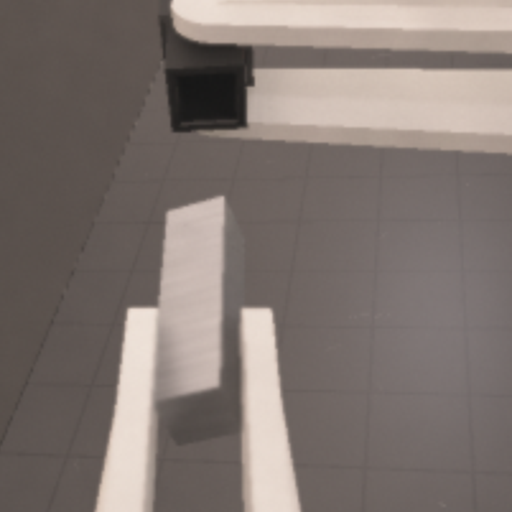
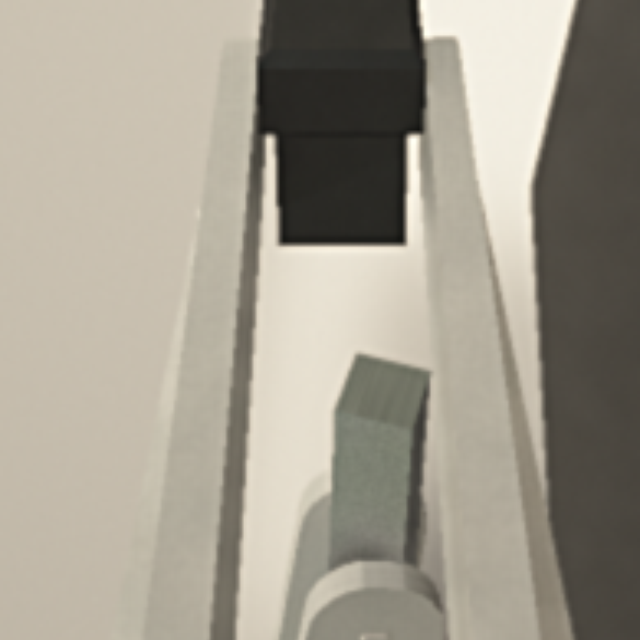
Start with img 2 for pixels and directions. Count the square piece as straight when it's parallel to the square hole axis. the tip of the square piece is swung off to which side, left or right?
right

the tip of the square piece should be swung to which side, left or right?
left

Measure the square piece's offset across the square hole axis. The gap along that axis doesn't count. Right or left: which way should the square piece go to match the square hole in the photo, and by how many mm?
Left, 4.7 mm
